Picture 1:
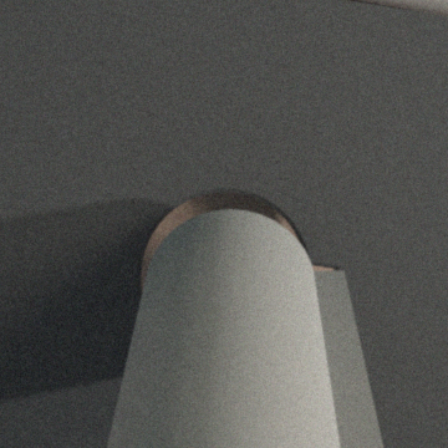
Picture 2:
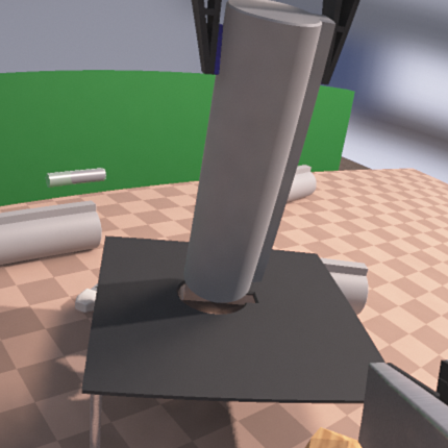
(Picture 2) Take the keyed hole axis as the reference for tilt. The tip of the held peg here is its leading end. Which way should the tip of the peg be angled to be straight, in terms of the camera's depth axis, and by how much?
Toward the camera, 16°

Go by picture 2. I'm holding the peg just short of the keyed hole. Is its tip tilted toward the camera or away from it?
Away from the camera.

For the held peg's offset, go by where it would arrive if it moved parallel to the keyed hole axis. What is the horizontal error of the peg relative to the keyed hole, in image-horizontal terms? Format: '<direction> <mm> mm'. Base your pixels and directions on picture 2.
right 1.2 mm

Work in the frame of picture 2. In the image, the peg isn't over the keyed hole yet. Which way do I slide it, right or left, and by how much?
Left, 1.2 mm

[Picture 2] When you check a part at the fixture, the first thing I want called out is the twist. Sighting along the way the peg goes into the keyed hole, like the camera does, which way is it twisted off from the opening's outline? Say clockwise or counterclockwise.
counterclockwise

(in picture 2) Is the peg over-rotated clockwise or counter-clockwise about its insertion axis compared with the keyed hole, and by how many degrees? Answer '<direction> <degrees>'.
counter-clockwise 9

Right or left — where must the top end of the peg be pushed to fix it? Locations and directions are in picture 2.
It must be pushed to the left.

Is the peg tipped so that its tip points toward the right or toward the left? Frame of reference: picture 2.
Its tip points toward the left.

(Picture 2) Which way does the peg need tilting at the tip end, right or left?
Right
